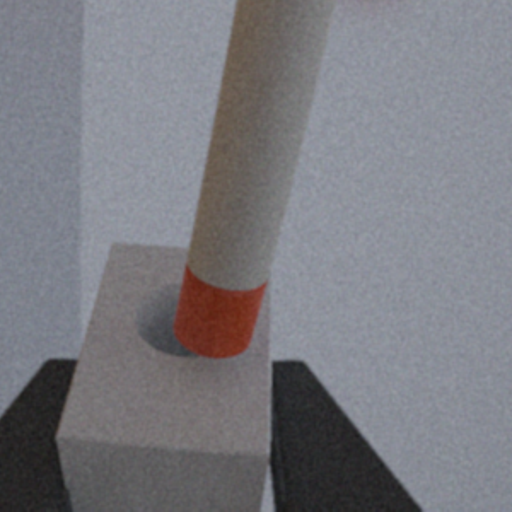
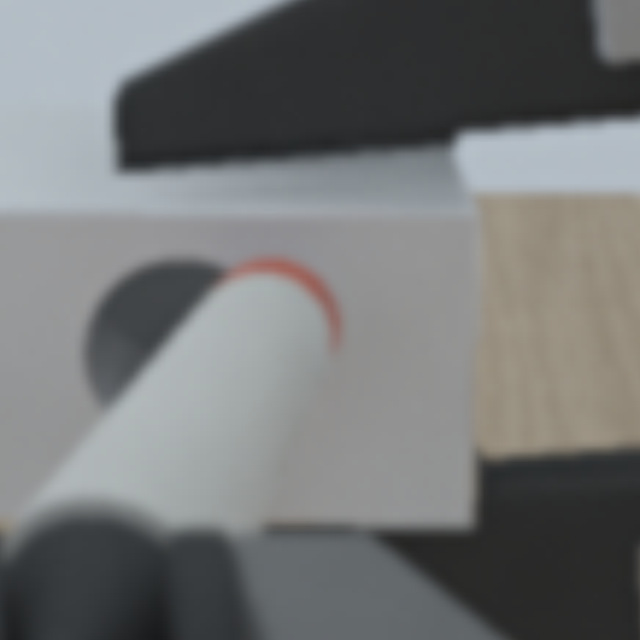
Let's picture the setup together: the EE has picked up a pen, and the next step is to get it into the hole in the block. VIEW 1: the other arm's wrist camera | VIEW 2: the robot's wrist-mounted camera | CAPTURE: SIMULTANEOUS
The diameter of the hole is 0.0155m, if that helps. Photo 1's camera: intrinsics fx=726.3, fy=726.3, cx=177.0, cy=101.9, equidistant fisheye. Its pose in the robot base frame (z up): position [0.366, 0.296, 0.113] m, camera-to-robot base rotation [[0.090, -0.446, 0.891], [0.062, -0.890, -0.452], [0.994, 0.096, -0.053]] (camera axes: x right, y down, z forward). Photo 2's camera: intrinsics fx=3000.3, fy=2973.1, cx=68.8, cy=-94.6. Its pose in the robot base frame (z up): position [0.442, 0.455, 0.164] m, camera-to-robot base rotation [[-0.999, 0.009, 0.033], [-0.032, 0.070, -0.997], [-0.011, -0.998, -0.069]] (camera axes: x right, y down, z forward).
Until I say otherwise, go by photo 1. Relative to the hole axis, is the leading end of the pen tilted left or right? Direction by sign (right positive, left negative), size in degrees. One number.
-9
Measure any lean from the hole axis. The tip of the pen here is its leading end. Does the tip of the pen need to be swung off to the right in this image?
Yes.
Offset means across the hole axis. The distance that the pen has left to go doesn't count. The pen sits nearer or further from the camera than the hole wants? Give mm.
Nearer, 7 mm.
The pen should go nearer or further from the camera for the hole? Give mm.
Further, 7 mm.
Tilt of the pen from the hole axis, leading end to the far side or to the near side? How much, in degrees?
6 degrees to the near side
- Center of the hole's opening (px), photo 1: [189, 318]
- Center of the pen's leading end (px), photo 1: [211, 337]
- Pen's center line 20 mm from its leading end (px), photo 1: [241, 206]
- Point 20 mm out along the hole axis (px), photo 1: [191, 202]
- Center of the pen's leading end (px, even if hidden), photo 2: [273, 323]
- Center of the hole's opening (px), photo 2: [181, 354]
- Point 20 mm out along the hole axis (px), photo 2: [183, 431]
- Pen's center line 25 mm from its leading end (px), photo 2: [246, 368]
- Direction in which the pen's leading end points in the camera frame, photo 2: [0.14, 0.02, 0.99]
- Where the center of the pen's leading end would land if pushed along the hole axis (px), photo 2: [272, 312]
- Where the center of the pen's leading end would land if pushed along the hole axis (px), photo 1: [210, 355]
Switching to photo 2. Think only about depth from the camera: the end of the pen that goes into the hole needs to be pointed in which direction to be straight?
Toward the camera
